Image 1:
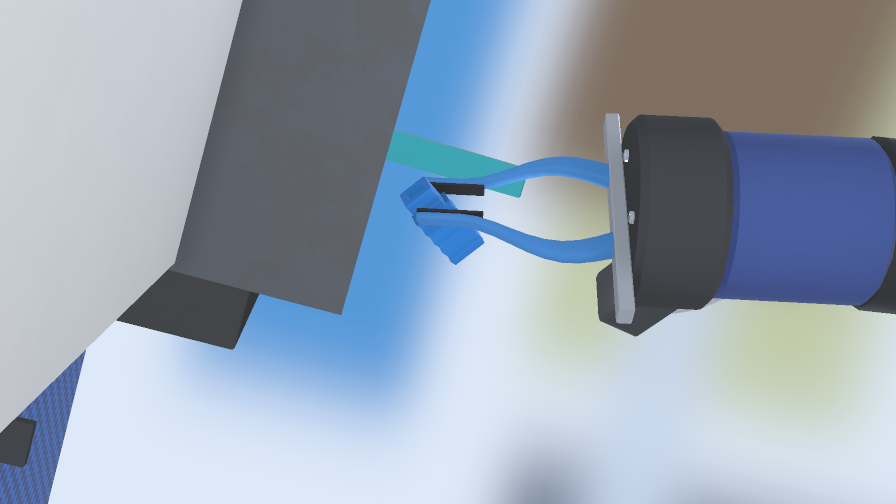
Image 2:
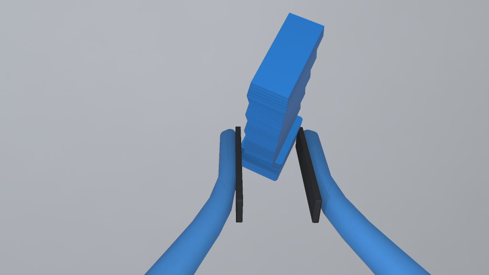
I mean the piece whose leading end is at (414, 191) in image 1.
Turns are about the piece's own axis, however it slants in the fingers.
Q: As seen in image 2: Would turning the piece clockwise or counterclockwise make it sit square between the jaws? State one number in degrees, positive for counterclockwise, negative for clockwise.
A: 26
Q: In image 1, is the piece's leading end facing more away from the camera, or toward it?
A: toward
